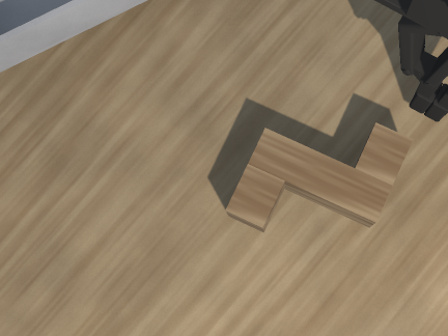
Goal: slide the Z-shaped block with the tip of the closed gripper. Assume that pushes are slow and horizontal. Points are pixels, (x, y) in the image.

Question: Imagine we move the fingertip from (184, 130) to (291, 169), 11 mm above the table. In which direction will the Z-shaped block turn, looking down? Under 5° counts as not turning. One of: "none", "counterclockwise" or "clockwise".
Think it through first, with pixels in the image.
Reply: In the image, it goes mostly right.
The center of mass is at (318, 178).
The push's line passes through the center of mass.
Pushing right, through the center of mass, slides it with almost no turn.
Answer: none
